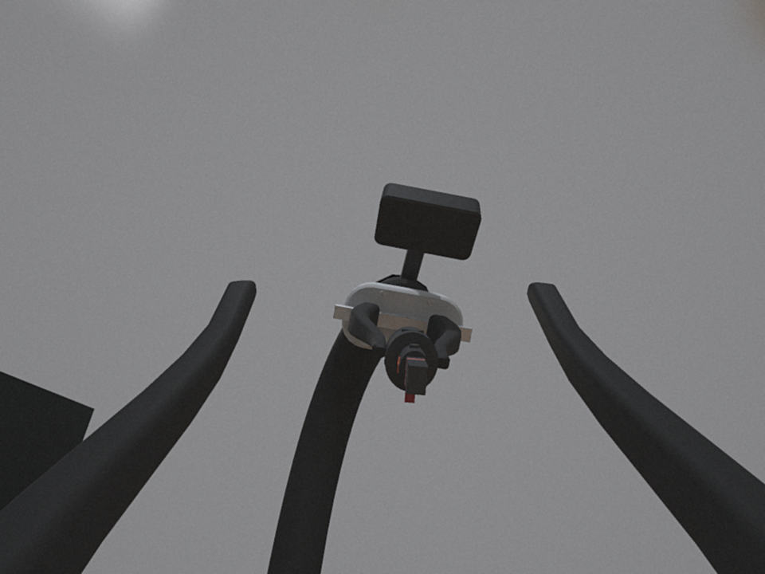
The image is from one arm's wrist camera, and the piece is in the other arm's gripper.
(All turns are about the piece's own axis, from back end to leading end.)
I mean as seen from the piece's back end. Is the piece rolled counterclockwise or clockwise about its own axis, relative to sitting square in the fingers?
clockwise
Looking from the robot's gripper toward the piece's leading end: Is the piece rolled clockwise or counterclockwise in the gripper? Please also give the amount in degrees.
clockwise, 6°
